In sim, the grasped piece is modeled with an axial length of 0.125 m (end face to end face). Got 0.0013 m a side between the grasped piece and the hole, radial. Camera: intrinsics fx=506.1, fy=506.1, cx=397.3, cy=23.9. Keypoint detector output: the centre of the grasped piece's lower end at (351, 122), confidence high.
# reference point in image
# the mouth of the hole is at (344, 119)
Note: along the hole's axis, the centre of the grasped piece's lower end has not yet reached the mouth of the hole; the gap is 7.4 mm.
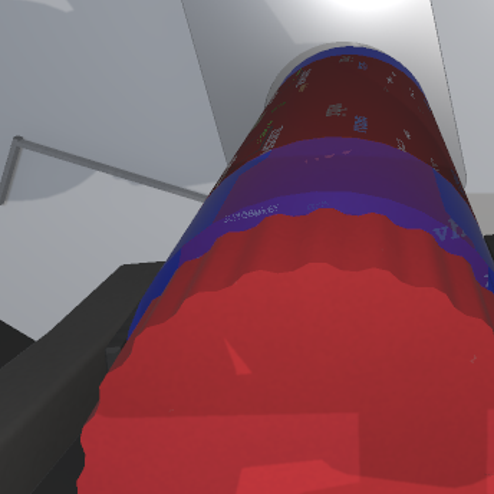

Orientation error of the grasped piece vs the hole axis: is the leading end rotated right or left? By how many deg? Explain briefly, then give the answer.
Leading end at (351, 122)
50 mm back along its center line: (345, 186)
If it were straight, that would be at (345, 186)
The difference has a component of 0.8 px left
At about 3.82 px/mm, that's 0.8 / 3.82 = 0.2 mm
Its back end leans asin(0.2 / 50) = 0° that way
Answer: 0°
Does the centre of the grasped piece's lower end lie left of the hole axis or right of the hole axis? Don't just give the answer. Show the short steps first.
Leading end at (351, 122), hole at (344, 119)
Gap along the axis ≈ 7.4 mm
Pushed straight in, it lands at (351, 116)
Its miss has a component of 7.0 px right
Scale that way ≈ 2.68 px/mm
Offset = 7.0 / 2.68 = 2.6 mm
Answer: Right
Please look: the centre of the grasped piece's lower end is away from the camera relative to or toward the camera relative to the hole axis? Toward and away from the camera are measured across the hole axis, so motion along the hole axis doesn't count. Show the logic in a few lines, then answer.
Leading end at (351, 122), hole at (344, 119)
Gap along the axis ≈ 7.4 mm
Pushed straight in, it lands at (351, 116)
Its miss has a component of 4.1 px toward the camera
Scale that way ≈ 2.58 px/mm
Offset = 4.1 / 2.58 = 1.6 mm
Answer: Toward
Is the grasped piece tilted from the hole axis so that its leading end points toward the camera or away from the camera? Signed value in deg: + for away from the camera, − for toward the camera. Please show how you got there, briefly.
If it were straight, the grasped piece would be seen about 19° from end-on
It's seen about 19° from end-on
Its back end leans 19 - 19 = 0°
Answer: 0
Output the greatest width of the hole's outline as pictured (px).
160 px
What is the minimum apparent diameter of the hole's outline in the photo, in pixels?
152 px
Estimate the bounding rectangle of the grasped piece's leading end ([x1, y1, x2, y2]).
[277, 51, 423, 191]
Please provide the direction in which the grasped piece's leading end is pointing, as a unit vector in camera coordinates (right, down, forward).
[-0.06, -0.14, 0.99]
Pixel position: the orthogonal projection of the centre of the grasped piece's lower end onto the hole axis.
(343, 126)
